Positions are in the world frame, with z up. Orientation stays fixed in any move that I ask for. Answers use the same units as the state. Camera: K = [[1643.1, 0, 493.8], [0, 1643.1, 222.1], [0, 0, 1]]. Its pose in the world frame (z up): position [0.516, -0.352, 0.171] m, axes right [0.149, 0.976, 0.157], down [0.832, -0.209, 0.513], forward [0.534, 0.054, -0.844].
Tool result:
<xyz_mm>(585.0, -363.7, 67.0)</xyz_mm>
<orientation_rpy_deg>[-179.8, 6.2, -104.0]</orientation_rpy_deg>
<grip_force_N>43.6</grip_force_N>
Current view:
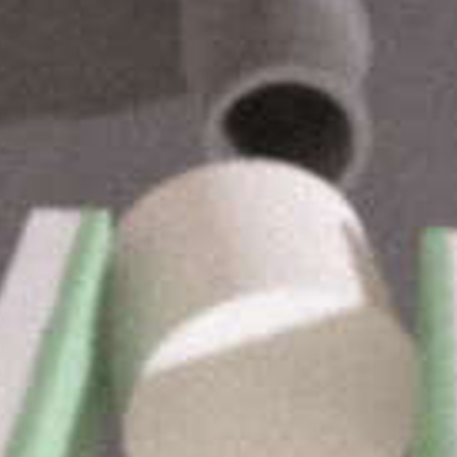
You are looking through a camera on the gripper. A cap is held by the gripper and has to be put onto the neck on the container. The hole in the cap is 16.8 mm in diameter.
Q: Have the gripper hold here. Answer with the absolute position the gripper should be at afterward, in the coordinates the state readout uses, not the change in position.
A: (585.0, -363.7, 67.0)
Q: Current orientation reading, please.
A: [-179.8, 6.2, -104.0]
